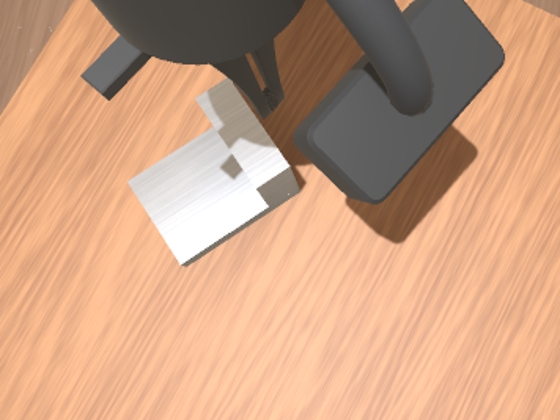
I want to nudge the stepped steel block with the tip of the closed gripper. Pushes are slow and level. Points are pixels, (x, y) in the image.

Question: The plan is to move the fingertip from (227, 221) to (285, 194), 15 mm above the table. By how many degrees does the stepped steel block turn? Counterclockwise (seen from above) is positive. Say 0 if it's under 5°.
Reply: 27
